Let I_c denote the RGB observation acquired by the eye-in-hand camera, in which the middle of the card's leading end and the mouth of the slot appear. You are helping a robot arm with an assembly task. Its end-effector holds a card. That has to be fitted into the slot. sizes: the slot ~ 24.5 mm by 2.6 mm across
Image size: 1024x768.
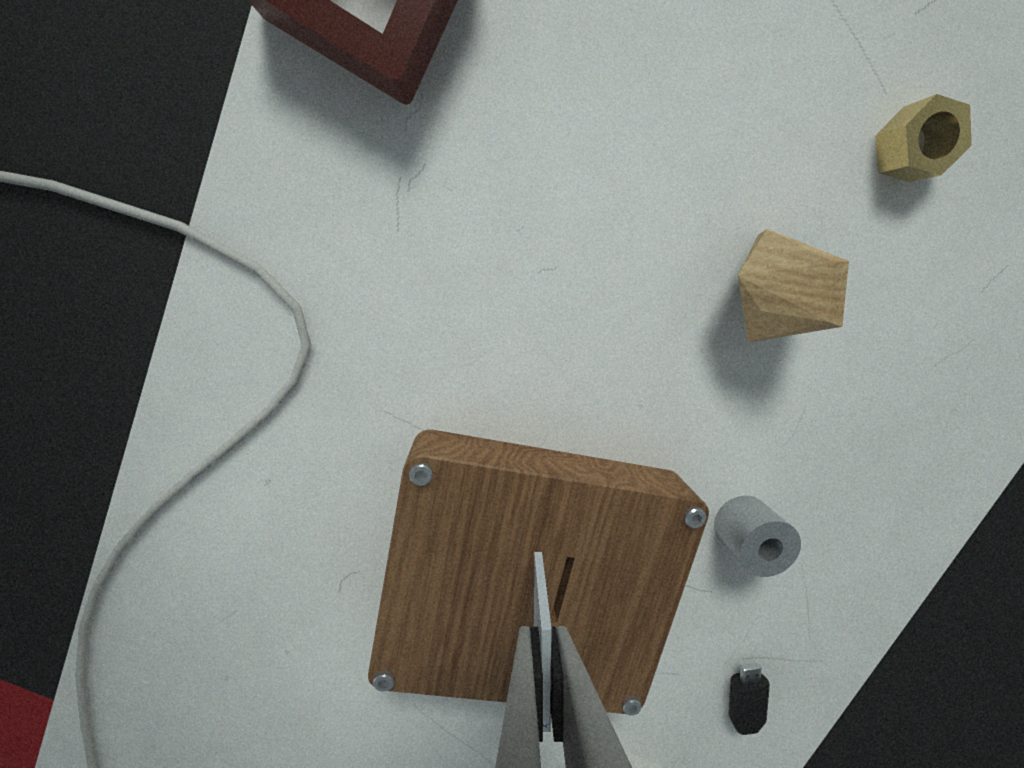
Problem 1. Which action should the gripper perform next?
Swing the card's tail end 3° right and 9° farther from the camera, pivoting on its leading end. Turn it 12° clockwise, as seen from its tail end. Shift the card 7 mm right and 11 mm farther from the camera. Then slide it straight in.
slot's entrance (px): (561, 590)
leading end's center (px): (537, 591)
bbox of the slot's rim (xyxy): [549, 556, 574, 623]
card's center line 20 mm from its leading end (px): (542, 641)
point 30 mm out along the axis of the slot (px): (583, 676)
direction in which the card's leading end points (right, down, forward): [0.00, -0.10, 1.00]
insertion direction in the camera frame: [-0.08, -0.23, 0.97]
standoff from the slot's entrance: 11 mm
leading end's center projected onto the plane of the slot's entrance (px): (533, 565)
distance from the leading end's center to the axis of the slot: 13 mm
